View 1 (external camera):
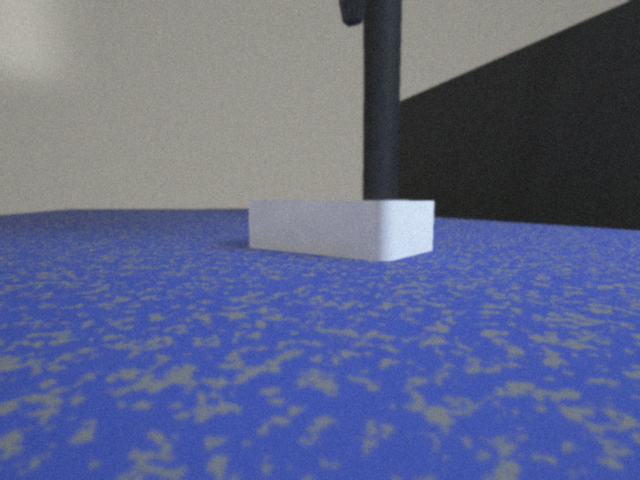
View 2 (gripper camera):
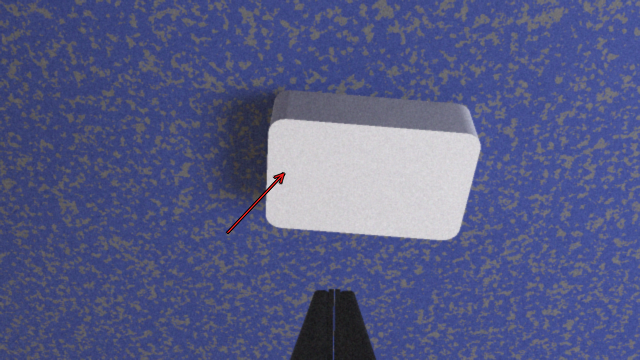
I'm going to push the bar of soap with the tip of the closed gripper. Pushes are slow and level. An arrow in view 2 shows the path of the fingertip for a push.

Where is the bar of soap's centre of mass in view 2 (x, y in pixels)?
[367, 166]
